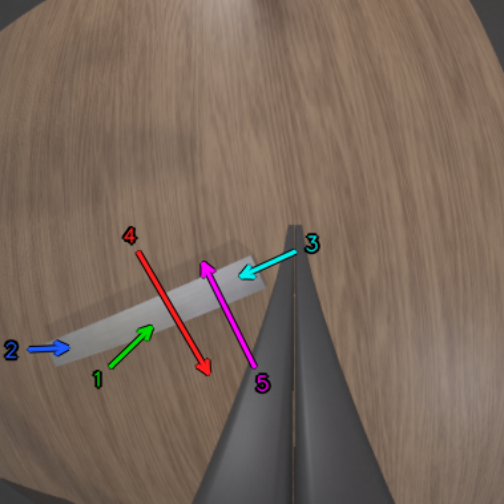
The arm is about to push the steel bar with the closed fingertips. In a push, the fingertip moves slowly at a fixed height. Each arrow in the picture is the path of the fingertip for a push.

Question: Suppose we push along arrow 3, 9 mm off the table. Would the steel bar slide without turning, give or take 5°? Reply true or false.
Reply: true
